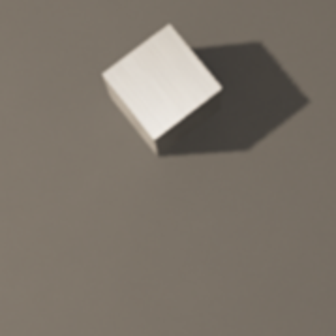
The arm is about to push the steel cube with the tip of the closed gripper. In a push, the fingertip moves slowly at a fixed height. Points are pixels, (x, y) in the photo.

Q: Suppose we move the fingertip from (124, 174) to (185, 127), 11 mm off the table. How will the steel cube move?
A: It slides, and turns counterclockwise by about 50° (seen from above).
